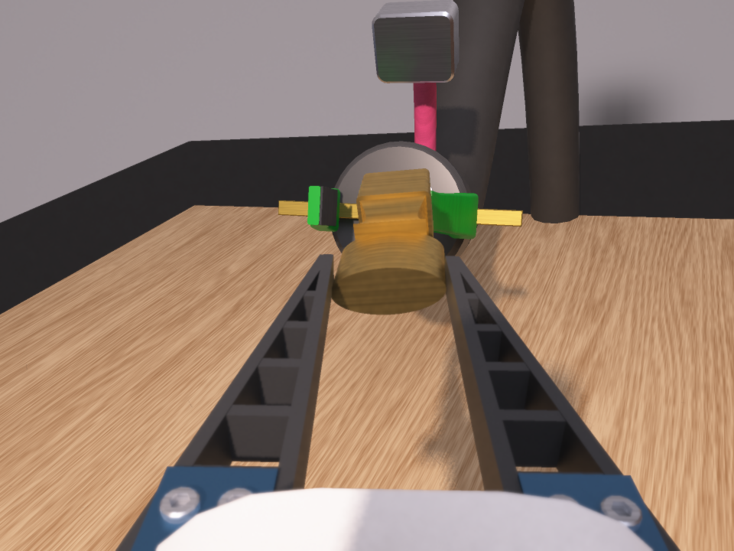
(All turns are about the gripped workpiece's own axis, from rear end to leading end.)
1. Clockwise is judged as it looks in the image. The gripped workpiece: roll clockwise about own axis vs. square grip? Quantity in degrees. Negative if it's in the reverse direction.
-7
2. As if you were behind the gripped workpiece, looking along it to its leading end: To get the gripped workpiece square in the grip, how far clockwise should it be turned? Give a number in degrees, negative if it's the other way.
7
